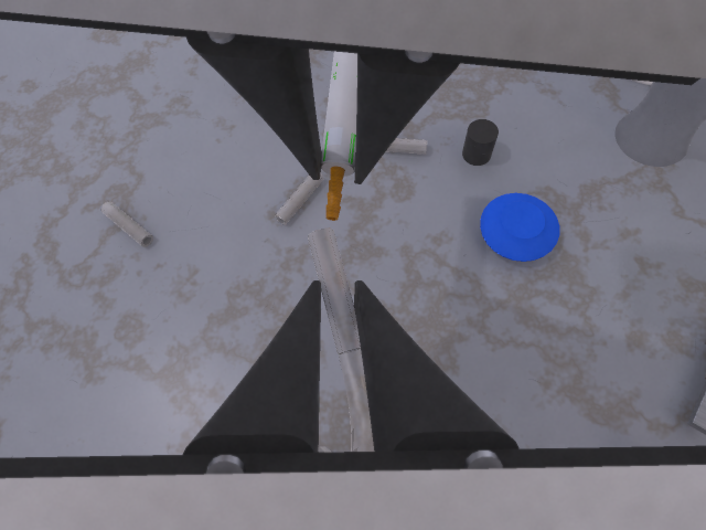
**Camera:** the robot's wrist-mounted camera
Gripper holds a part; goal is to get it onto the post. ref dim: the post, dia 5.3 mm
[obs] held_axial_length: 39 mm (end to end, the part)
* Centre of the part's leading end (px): (320, 233)
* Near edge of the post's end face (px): (332, 216)
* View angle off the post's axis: 71 degrees
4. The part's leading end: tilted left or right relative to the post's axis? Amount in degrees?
Left, 21 degrees
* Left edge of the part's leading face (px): (307, 236)
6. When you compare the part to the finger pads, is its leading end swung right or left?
Left
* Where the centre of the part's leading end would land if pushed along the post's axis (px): (323, 209)
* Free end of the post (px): (331, 218)
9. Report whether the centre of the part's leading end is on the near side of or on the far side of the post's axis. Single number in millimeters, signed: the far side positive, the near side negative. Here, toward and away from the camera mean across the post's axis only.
-8
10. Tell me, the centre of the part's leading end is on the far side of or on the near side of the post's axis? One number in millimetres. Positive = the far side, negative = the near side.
-8
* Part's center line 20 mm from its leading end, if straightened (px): (313, 293)
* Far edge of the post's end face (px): (331, 220)
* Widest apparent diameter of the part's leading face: 27 px
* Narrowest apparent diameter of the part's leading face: 8 px
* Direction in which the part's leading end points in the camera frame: [-0.26, -0.94, 0.23]
